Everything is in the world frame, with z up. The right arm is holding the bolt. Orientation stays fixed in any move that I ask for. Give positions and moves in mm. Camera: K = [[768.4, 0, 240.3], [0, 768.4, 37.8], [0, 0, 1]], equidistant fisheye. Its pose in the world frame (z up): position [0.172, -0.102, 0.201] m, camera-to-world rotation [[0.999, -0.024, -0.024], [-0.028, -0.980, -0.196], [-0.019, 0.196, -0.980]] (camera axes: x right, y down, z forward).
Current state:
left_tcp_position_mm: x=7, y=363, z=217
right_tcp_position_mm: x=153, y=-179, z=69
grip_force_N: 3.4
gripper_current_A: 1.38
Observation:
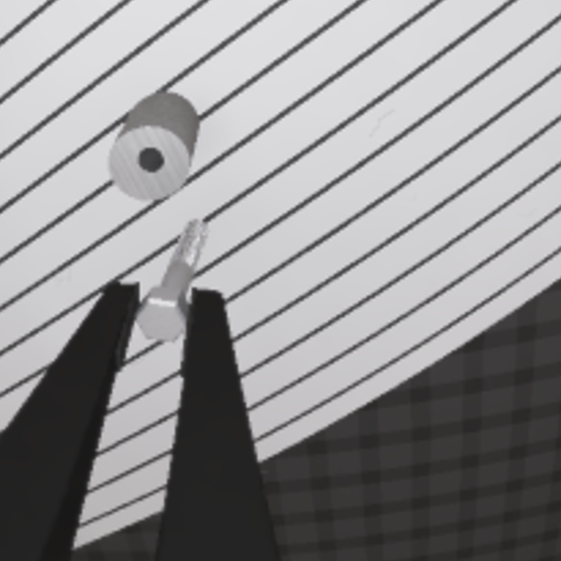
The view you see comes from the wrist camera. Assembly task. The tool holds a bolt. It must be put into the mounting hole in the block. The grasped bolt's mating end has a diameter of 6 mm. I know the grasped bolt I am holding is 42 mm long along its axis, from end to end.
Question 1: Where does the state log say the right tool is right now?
x=153, y=-179, z=69
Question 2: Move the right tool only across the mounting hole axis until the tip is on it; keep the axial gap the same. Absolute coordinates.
x=143, y=-162, z=69
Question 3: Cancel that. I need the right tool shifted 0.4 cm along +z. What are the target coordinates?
x=153, y=-179, z=73
